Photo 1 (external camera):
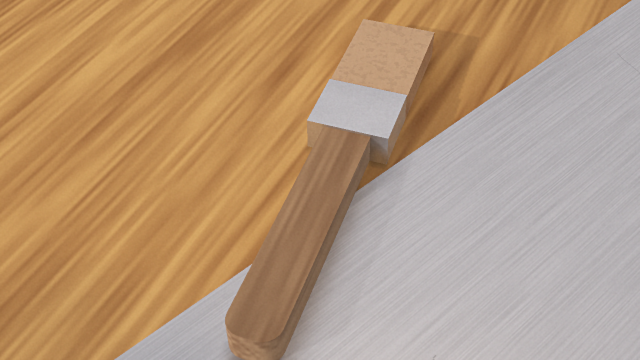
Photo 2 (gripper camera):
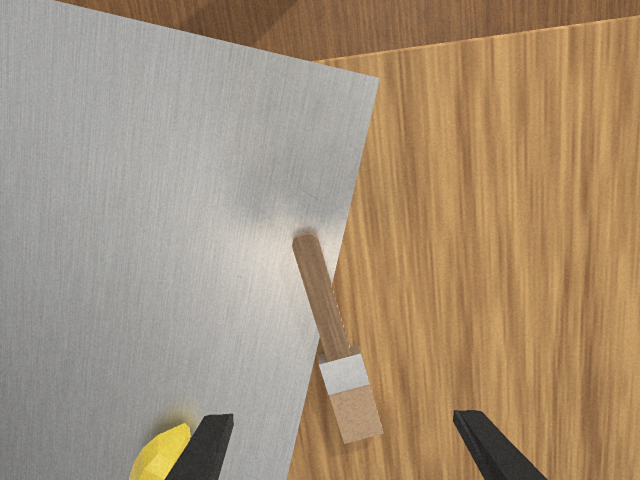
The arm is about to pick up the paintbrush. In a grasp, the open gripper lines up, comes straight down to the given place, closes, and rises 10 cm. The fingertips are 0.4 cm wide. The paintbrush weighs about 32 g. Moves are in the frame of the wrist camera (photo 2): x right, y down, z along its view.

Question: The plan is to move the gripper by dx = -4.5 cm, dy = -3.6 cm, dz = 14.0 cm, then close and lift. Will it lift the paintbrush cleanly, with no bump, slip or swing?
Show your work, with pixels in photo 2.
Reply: Open fingertips: (216, 265) and (313, 264)
Their height above the table: 0.7 cm
Way in: a finger hits the paintbrush at (315, 269).
Answer: No.

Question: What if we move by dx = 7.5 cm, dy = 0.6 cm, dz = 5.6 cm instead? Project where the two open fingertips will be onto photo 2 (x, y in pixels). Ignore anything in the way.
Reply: (428, 370) and (571, 368)

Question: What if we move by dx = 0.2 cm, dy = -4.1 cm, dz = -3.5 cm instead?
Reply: (202, 299) and (525, 297)

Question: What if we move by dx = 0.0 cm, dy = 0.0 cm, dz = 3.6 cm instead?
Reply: (255, 373) and (419, 371)

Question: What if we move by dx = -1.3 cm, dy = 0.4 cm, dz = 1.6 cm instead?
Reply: (207, 406) and (398, 403)
